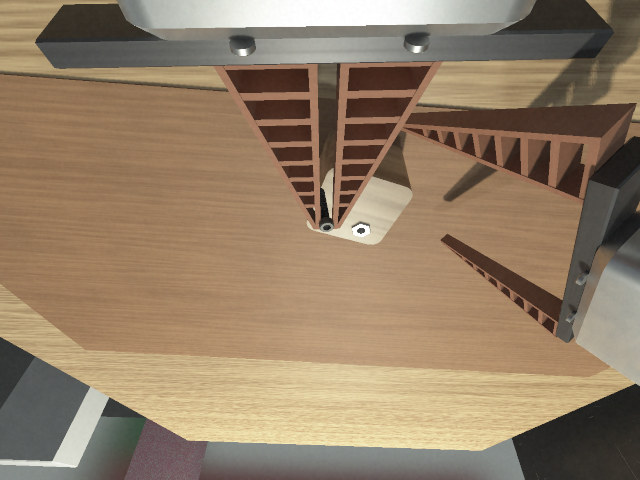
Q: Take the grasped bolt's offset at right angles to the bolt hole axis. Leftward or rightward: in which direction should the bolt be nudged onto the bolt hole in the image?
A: Rightward
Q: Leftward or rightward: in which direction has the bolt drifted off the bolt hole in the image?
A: Leftward
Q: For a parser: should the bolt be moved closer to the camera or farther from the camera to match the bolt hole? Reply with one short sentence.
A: It should be moved farther from the camera.
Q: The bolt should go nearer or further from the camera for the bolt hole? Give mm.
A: Further, 29 mm.
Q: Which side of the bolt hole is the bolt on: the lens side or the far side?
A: the lens side
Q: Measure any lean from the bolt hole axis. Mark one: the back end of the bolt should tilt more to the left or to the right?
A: left
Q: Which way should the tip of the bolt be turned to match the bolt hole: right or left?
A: Right
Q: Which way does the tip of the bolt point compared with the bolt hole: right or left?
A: Left
